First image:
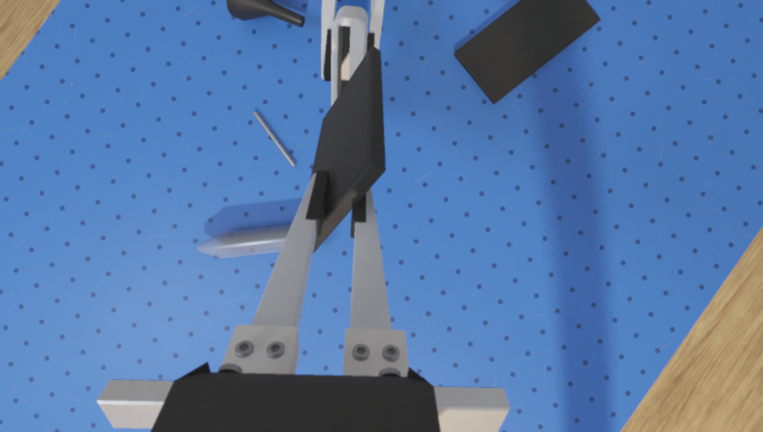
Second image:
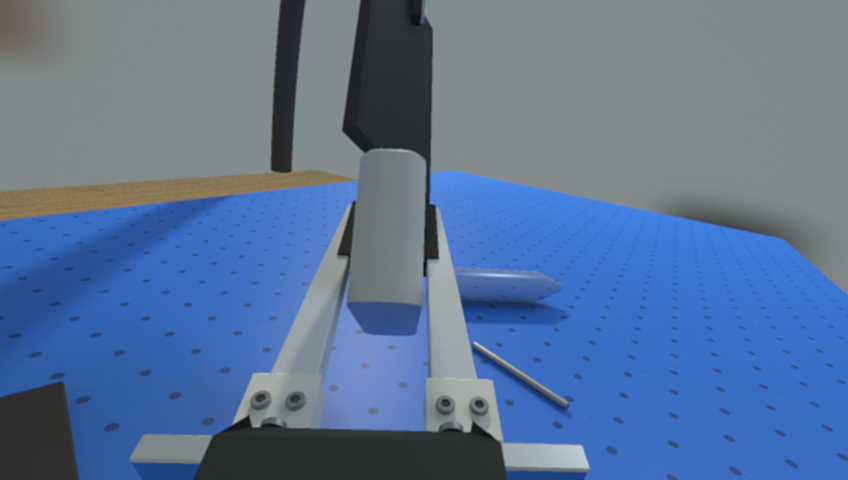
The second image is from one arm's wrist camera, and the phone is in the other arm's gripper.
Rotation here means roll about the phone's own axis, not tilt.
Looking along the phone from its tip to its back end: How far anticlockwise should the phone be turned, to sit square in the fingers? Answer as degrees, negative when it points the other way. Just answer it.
-30
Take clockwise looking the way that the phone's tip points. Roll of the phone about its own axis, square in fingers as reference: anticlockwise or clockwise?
clockwise
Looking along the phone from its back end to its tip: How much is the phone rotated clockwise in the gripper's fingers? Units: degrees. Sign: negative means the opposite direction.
30
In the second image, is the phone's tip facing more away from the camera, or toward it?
toward
